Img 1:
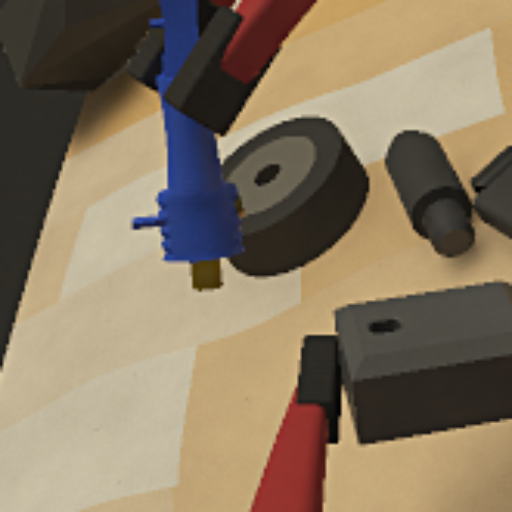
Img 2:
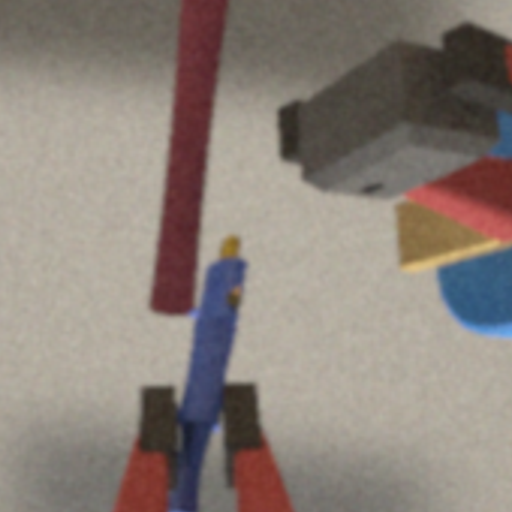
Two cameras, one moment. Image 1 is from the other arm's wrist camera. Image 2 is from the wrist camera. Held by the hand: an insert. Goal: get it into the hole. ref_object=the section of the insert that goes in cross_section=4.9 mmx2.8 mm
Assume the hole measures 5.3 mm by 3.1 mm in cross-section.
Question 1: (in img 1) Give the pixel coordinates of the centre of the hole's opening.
(385, 325)
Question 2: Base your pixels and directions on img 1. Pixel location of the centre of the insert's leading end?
(208, 287)
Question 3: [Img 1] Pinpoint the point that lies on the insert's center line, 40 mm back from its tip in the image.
(181, 41)
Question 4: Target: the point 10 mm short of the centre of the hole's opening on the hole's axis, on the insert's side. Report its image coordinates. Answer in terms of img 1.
(381, 272)
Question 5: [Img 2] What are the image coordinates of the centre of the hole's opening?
(372, 189)
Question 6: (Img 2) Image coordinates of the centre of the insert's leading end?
(231, 240)
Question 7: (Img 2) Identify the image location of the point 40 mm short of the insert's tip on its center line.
(191, 454)
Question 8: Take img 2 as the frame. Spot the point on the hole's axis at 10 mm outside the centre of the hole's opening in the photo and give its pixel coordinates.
(376, 247)
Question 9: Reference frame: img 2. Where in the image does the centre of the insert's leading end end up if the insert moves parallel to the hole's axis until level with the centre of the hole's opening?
(231, 222)
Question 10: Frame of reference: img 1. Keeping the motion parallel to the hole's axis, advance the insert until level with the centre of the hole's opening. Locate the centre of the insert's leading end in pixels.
(211, 303)
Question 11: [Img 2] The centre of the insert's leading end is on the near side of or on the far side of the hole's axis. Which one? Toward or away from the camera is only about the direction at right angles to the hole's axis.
far side
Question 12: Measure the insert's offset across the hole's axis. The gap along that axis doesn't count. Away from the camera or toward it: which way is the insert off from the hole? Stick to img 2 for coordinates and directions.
away
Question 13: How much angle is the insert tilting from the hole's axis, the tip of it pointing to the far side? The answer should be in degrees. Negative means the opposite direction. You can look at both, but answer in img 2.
9
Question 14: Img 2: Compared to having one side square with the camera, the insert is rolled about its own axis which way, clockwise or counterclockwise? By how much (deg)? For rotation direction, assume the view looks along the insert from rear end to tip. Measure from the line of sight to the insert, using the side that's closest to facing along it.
Can't tell exactly from this view: probably between 49° clockwise and 3° counterclockwise. A closer look or another angle would help.
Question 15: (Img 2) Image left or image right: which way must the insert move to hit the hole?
Image right
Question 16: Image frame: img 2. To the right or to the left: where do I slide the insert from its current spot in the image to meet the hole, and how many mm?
To the right, 25 mm
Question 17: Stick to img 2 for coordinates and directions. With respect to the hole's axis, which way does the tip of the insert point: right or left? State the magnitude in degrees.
right, 11°
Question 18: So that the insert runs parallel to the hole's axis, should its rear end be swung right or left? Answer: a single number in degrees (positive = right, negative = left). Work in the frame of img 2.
11
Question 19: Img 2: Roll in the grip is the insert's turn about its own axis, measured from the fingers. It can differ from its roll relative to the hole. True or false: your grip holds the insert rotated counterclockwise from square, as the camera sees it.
False
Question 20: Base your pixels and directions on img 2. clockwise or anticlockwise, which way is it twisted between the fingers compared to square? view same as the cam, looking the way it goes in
clockwise
